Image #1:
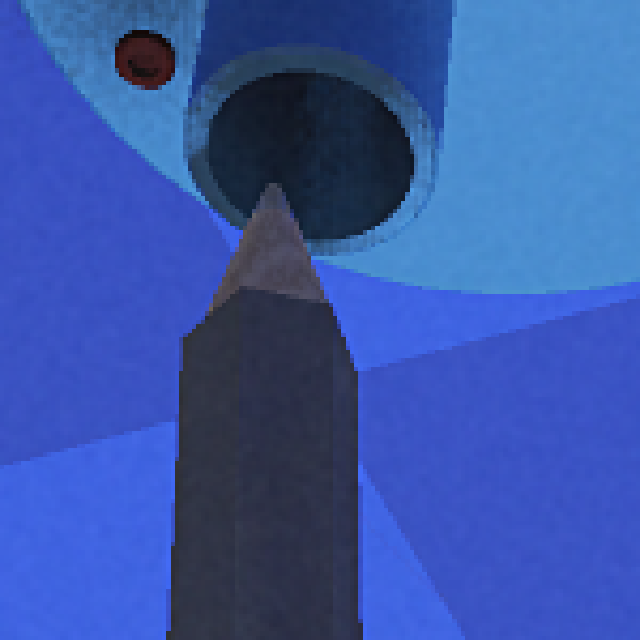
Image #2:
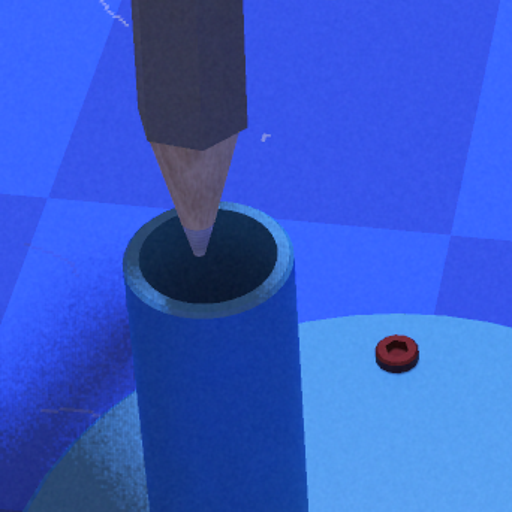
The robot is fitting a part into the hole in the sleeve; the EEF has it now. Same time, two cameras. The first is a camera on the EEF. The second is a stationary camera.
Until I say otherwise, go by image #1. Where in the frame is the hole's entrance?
(310, 158)

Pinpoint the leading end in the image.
(273, 190)

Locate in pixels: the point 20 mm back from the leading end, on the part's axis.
(269, 414)

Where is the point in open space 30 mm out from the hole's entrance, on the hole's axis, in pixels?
(259, 518)

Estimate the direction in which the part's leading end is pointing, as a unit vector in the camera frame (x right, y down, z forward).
[-0.06, -0.79, 0.61]

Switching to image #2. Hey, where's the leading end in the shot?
(199, 253)

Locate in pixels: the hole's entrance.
(208, 255)

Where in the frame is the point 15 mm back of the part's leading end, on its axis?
(192, 118)

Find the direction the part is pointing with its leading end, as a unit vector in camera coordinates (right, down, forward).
[-0.06, 0.81, 0.58]

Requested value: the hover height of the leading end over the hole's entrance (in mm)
2.3

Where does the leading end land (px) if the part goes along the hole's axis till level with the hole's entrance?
(201, 271)

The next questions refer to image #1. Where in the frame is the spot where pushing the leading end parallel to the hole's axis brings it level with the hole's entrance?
(277, 165)

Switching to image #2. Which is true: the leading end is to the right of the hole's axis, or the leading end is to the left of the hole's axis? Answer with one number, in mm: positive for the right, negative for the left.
-0.8

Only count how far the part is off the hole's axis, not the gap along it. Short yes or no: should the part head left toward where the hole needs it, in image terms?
No

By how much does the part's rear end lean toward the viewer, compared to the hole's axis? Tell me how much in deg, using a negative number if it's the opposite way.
-5

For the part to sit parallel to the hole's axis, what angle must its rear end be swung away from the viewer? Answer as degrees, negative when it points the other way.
-5

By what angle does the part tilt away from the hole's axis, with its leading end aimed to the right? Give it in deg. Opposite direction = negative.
-2

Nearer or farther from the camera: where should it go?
farther

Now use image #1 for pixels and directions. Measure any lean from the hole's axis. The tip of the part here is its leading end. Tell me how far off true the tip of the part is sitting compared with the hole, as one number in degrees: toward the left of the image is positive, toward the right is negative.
5°
